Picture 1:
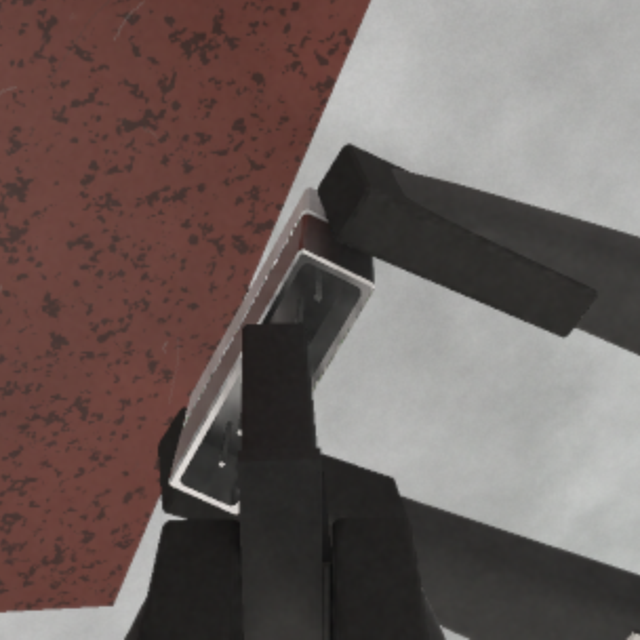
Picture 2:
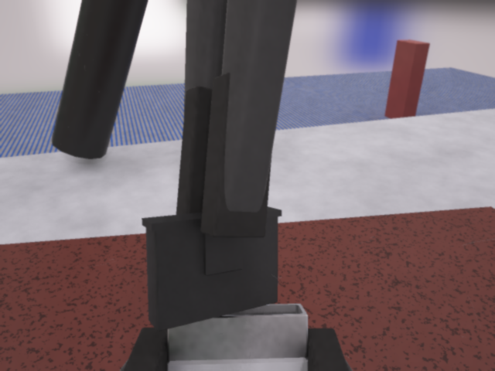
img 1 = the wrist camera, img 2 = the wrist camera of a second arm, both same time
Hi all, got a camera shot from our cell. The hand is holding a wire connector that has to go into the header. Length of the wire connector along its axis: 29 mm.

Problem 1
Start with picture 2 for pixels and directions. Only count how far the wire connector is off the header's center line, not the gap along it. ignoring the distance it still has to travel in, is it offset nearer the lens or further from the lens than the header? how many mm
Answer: nearer the lens, 4.6 mm

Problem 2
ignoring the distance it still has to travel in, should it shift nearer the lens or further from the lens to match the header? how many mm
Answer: further from the lens, 4.6 mm

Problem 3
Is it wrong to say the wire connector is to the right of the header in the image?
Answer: Yes

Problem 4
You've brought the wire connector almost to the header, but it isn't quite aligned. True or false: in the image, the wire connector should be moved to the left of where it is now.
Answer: False

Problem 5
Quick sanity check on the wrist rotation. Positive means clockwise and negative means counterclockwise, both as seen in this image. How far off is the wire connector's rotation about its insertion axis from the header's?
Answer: -28°

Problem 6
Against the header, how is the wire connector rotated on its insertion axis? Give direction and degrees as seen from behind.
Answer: Anticlockwise 28°

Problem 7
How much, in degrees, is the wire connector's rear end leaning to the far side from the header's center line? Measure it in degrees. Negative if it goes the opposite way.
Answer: -6

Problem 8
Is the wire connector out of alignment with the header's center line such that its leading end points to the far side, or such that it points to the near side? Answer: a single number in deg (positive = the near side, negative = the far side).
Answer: -6
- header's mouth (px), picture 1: (267, 389)
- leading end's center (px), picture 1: (276, 444)
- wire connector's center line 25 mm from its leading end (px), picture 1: (281, 578)
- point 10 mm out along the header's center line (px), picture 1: (261, 431)
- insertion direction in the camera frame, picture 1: [0.03, -0.32, 0.95]
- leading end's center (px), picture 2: (216, 310)
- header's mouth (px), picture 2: (237, 310)
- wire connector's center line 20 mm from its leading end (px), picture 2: (215, 245)
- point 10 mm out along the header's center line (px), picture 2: (237, 277)
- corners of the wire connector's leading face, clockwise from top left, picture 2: (147, 320), (264, 293), (278, 302), (157, 332)
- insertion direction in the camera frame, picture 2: [0.01, 1.00, 0.01]
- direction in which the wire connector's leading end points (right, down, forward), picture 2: [0.00, 0.99, 0.11]
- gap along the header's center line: 1.4 mm
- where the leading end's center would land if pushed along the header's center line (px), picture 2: (216, 315)
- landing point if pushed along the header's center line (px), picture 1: (277, 438)

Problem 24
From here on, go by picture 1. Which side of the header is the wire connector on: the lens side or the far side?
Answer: the far side
